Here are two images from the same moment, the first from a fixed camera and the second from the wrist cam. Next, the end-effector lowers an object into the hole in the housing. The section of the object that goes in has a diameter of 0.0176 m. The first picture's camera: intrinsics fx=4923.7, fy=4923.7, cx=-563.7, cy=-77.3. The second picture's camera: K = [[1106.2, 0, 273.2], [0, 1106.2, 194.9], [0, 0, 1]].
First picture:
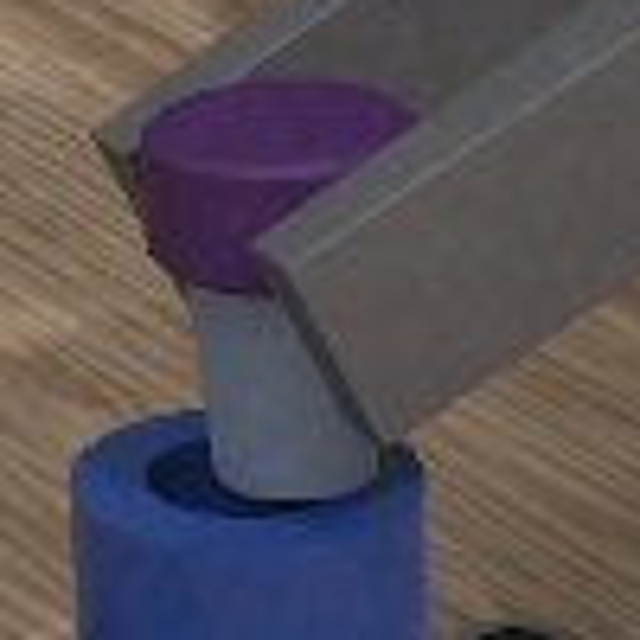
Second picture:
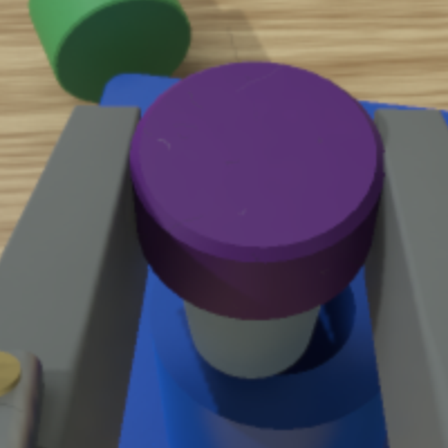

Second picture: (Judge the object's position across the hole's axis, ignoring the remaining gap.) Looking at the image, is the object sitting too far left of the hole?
Yes

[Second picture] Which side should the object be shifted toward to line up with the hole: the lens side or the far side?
the far side
